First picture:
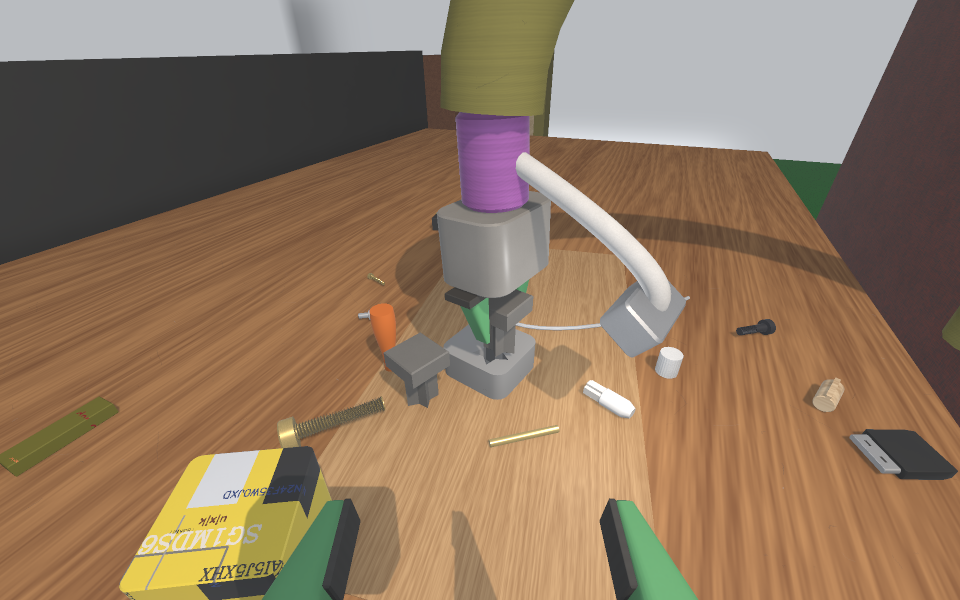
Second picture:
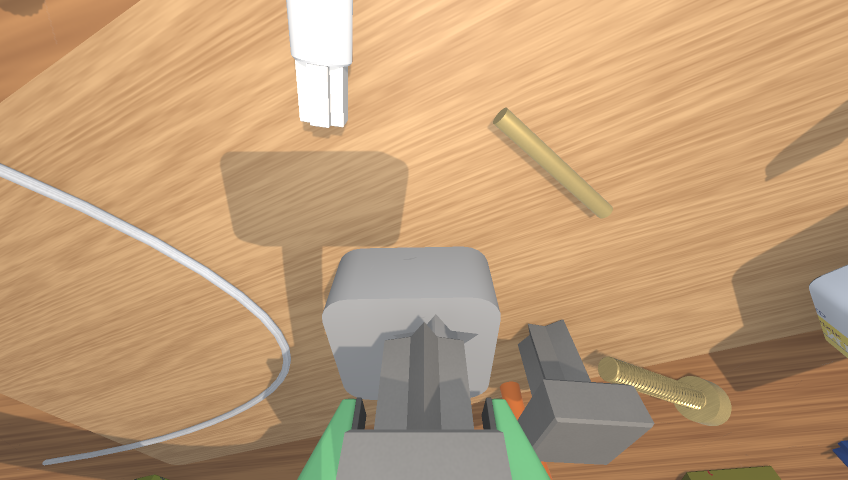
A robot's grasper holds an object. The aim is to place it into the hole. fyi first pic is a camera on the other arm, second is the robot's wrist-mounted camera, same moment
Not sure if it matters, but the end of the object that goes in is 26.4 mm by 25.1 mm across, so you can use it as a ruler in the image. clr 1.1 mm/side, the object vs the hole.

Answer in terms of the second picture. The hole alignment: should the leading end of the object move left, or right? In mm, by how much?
4.2 mm right

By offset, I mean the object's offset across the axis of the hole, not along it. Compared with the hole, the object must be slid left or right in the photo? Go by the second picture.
Right

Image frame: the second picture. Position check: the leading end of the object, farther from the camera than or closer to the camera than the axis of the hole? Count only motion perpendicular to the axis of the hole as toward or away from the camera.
Closer

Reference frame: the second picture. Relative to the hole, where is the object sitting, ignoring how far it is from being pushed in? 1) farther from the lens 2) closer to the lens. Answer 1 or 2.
2
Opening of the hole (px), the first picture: x=492, y=352
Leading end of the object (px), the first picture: x=500, y=347
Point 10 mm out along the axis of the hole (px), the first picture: x=492, y=342
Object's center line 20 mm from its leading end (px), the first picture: x=500, y=327
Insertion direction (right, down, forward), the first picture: [0.01, 0.84, 0.54]
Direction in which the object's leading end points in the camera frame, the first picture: [0.01, 0.84, 0.54]
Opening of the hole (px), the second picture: x=435, y=343
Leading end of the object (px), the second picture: x=424, y=346
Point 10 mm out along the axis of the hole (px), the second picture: x=436, y=368
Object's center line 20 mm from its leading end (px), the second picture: x=424, y=405
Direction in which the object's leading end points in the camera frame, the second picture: [0.00, -0.59, 0.81]
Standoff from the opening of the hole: 5.3 mm
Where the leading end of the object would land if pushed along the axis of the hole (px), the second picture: x=424, y=333
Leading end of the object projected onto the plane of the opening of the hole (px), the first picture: x=500, y=352

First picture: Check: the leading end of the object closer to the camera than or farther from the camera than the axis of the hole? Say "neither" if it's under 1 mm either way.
neither
